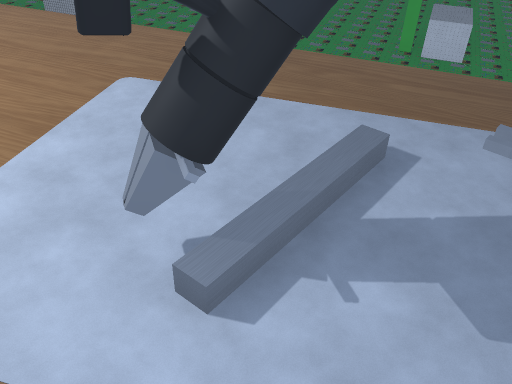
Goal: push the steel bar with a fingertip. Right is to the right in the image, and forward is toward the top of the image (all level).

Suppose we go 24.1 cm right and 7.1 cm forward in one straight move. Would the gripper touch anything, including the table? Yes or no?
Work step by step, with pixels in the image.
Path of the gripper's tip: [132, 207] to [410, 165]
Height above the table: 3.7 cm to 3.7 cm
Nothing is in the way.
Answer: No
